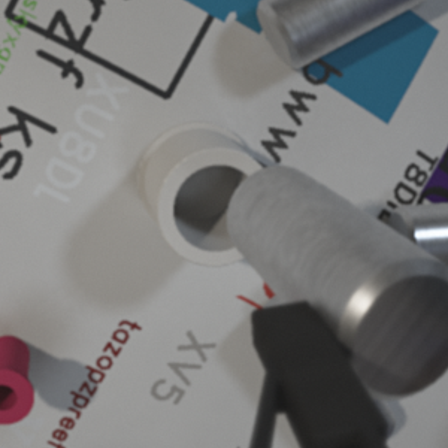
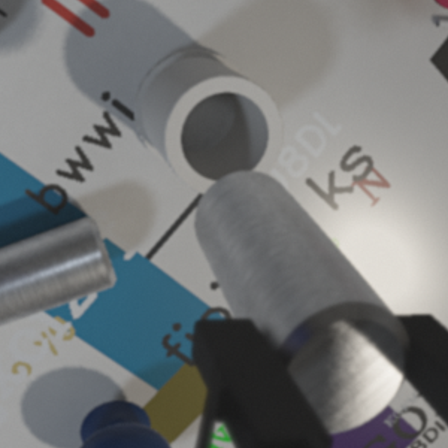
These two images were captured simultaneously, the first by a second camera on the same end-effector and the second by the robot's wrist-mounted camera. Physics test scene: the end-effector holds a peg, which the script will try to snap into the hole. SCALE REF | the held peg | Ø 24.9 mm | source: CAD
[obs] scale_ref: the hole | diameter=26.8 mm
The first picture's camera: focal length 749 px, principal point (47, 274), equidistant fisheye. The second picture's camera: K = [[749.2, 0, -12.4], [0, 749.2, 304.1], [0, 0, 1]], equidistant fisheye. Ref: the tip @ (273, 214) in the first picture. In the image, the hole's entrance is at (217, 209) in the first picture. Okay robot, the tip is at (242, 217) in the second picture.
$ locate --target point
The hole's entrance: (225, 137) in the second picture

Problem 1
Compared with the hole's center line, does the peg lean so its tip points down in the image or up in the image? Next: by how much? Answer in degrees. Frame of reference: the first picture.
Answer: down, 1°
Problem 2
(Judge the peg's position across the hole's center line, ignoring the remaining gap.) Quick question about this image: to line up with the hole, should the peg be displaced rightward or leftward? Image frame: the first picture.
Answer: It should be displaced leftward.
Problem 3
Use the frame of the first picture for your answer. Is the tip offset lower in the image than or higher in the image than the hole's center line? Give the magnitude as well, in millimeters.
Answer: higher, 10.3 mm
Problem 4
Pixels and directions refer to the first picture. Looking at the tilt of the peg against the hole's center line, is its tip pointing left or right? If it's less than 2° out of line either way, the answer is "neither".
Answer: left
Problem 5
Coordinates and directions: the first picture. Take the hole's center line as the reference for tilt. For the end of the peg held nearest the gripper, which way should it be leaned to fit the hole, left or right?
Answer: left
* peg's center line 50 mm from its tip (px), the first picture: (359, 289)
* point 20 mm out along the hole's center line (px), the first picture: (231, 229)
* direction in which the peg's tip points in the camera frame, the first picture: [-0.04, -0.34, 0.94]
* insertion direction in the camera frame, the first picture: [0.02, -0.35, 0.94]
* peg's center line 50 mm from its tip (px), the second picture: (307, 315)
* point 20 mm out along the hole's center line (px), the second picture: (246, 156)
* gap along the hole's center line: 41.1 mm
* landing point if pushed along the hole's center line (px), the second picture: (200, 167)
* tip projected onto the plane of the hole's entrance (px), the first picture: (236, 175)
